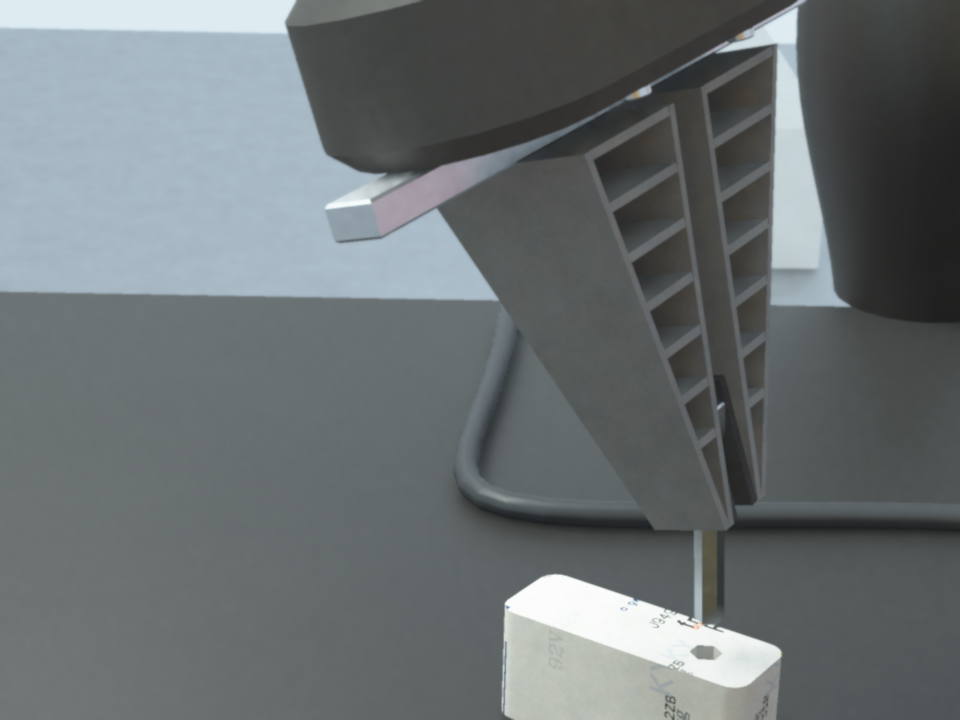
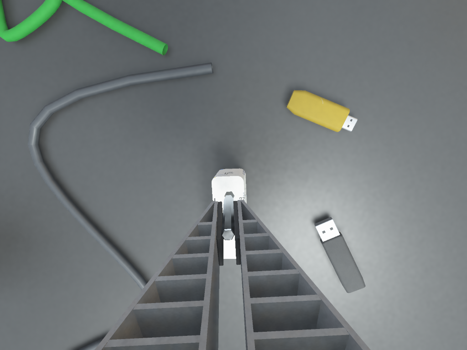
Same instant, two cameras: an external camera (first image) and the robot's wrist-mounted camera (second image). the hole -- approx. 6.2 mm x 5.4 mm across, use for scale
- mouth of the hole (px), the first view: (706, 652)
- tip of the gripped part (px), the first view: (709, 618)
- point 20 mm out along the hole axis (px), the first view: (712, 554)
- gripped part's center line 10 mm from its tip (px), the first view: (709, 571)
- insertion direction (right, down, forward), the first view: [-0.02, 0.93, 0.36]
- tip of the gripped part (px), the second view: (228, 199)
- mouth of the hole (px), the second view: (229, 195)
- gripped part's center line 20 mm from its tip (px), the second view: (228, 212)
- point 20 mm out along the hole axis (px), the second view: (225, 207)
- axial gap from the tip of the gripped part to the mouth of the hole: 7.3 mm
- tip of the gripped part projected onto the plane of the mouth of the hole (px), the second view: (230, 195)
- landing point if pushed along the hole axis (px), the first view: (706, 654)
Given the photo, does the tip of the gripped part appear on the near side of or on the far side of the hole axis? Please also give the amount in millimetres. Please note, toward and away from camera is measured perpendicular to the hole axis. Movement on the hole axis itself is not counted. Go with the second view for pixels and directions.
near side, 0.6 mm
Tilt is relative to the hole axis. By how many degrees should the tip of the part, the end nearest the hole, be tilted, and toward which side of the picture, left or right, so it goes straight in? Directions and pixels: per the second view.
6° to the right
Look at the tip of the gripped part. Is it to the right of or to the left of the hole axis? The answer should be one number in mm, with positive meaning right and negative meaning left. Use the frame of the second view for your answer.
0.2
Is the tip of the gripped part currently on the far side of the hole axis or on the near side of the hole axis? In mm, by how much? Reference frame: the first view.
near side, 0.6 mm
